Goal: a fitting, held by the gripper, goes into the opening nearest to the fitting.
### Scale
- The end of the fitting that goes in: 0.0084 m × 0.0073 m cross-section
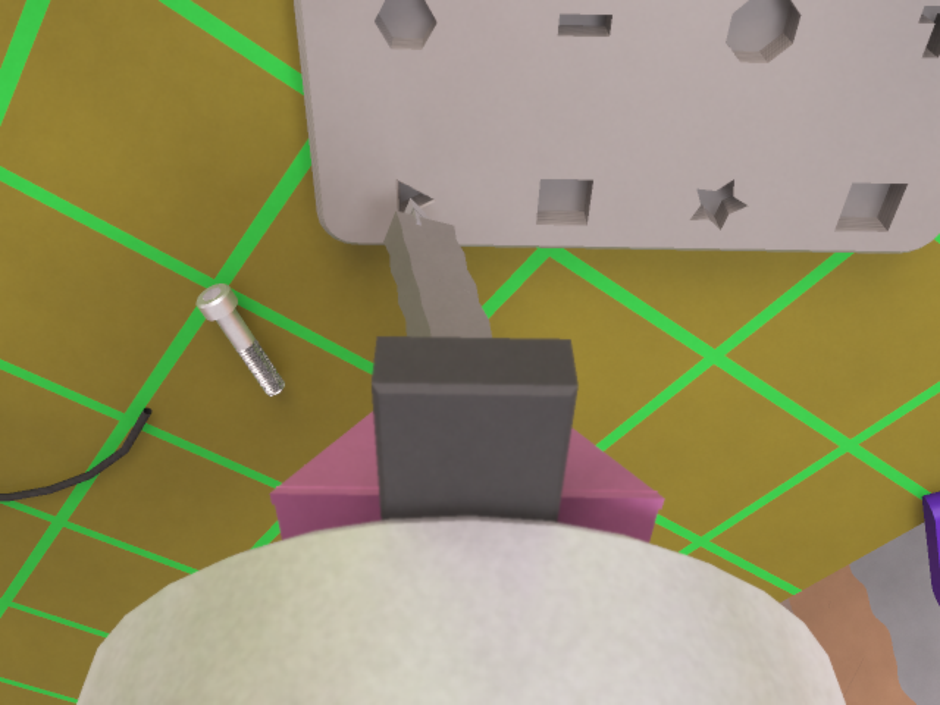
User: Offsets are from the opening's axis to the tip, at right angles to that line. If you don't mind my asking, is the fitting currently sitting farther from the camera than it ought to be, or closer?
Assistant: closer
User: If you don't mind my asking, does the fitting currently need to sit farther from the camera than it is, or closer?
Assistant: farther
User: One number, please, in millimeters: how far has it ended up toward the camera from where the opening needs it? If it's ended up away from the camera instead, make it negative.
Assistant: +2.7 mm
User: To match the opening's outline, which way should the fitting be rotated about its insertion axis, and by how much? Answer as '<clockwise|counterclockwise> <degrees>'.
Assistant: counterclockwise 22
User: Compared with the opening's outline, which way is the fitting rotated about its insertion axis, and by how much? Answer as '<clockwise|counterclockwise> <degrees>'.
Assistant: clockwise 22
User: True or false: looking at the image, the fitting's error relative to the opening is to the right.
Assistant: True
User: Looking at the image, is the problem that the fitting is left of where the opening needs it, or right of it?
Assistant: It's right of it.
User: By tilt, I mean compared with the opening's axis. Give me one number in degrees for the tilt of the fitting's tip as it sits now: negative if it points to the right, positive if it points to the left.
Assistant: +12°
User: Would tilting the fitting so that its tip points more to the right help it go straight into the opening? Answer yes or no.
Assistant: yes
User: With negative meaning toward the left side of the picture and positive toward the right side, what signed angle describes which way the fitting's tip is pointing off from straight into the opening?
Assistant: -12°
